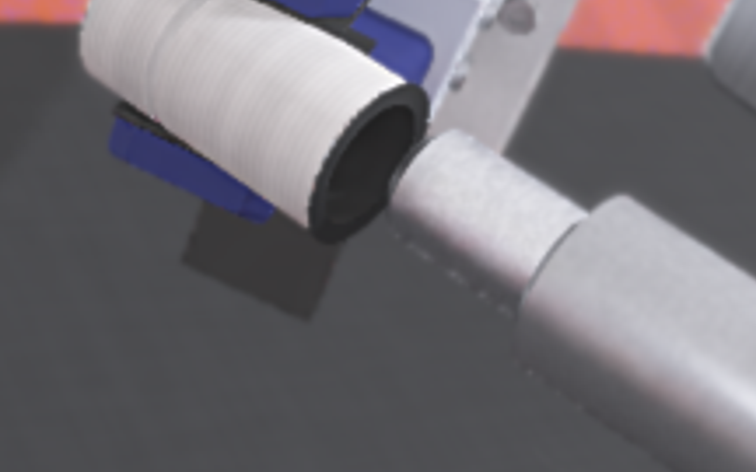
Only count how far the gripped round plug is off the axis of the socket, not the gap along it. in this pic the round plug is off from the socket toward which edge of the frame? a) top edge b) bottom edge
a

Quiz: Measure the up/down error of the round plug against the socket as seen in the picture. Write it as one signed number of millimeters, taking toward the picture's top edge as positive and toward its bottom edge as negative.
+1 mm

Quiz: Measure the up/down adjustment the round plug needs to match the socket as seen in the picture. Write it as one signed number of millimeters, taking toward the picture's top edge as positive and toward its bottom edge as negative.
-1 mm

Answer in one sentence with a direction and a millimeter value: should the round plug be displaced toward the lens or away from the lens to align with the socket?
It should be displaced 4 mm toward the lens.

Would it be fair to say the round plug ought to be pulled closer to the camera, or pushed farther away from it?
pulled

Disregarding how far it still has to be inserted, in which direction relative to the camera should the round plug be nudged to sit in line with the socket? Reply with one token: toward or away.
toward
